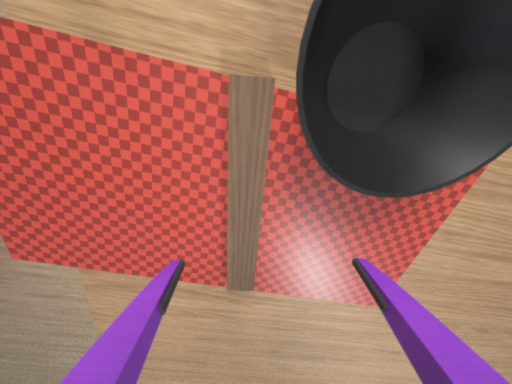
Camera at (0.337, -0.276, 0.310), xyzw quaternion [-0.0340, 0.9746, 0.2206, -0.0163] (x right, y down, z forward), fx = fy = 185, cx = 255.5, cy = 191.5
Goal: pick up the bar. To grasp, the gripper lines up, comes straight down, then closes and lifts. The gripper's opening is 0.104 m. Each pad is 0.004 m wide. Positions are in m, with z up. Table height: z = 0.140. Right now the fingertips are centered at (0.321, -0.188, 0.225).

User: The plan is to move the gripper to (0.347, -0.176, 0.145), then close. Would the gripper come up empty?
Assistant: No.

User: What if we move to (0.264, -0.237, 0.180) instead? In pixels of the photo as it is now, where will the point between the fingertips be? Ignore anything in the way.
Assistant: (346, 169)

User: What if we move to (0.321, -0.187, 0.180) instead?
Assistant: (264, 220)

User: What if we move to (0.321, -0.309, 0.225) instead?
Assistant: (305, 0)

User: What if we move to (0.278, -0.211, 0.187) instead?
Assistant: (323, 203)

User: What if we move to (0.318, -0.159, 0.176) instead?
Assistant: (264, 244)

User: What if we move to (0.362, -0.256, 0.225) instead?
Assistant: (195, 146)
